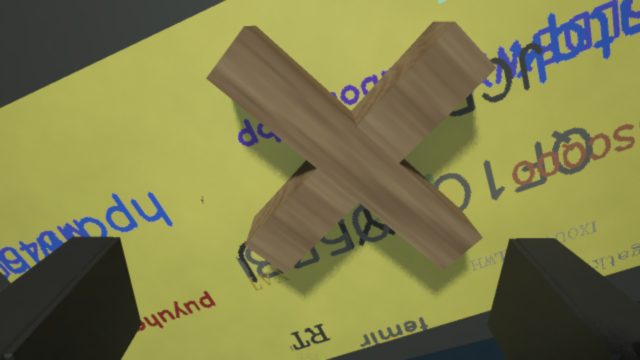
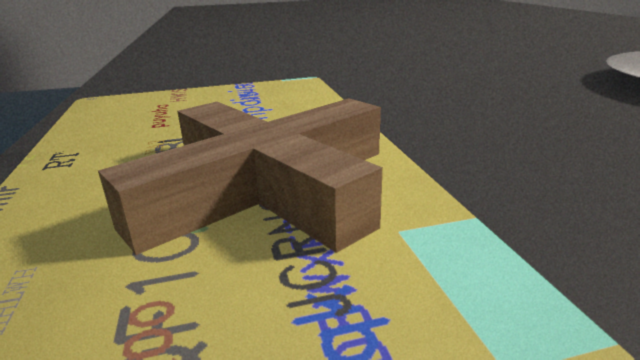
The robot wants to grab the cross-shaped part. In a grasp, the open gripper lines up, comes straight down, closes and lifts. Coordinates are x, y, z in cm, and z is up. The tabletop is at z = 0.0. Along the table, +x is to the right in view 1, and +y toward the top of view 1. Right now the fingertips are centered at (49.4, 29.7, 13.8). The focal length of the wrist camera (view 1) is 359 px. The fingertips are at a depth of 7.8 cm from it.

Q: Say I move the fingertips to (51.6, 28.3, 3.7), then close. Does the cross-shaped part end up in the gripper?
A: No.
